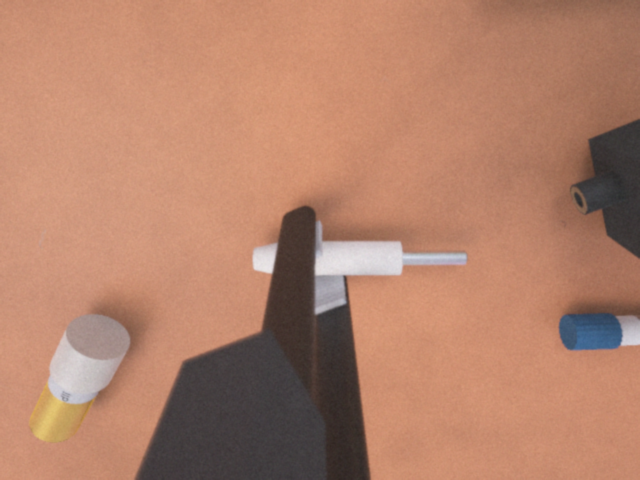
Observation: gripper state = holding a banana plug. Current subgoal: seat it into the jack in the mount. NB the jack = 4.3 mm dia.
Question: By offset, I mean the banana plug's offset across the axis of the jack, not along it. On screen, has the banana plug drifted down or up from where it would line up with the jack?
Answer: Down
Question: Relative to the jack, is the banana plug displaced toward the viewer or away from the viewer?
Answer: Away from the viewer
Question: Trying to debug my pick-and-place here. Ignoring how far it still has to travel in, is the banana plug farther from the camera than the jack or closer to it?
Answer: Farther
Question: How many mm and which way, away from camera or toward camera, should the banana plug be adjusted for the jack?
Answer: 4.4 mm toward the camera.
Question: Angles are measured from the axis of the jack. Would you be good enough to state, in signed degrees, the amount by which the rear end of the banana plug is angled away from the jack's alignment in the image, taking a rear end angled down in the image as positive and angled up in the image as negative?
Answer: -20°
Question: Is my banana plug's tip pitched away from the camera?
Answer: Yes.
